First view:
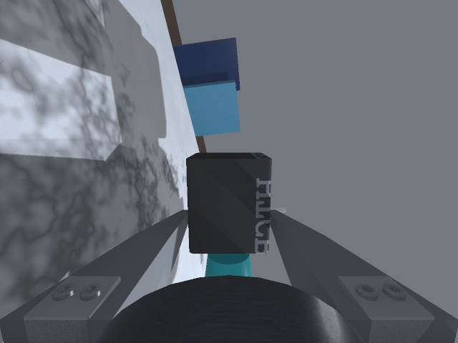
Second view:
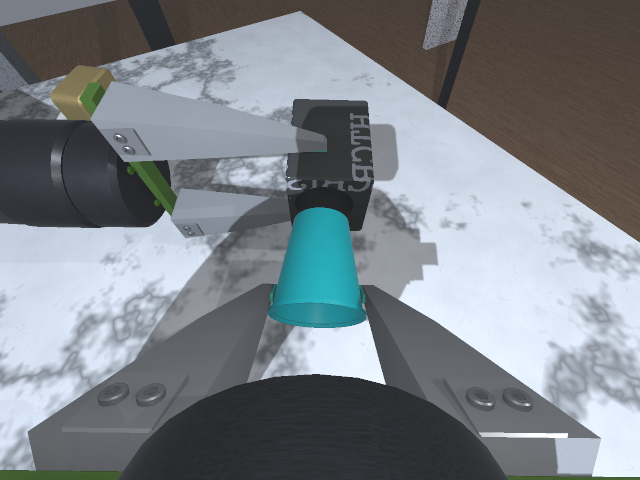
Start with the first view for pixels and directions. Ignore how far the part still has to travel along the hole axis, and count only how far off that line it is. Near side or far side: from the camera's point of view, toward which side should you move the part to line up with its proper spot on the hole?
Far side
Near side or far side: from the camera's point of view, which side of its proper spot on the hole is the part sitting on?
Near side
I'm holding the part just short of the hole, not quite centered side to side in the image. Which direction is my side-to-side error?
Leftward.
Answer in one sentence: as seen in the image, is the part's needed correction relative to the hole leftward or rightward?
Its needed correction is rightward.
